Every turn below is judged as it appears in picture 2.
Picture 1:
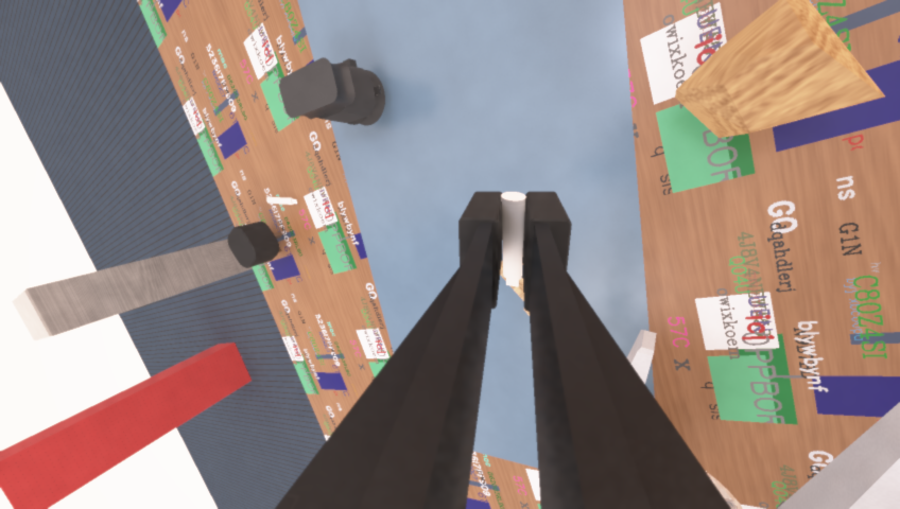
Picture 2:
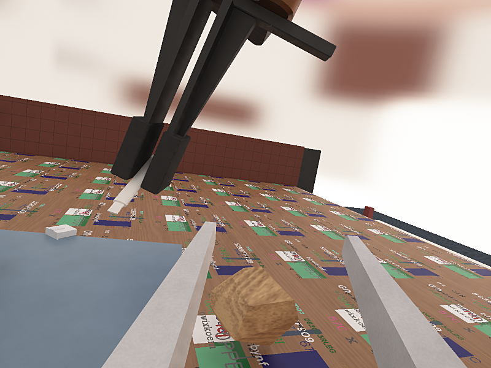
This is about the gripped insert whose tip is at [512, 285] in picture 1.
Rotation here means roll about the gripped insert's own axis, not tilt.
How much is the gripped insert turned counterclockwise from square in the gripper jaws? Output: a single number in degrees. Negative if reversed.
+9
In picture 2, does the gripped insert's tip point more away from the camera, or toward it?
Toward
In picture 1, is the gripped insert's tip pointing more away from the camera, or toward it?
Away
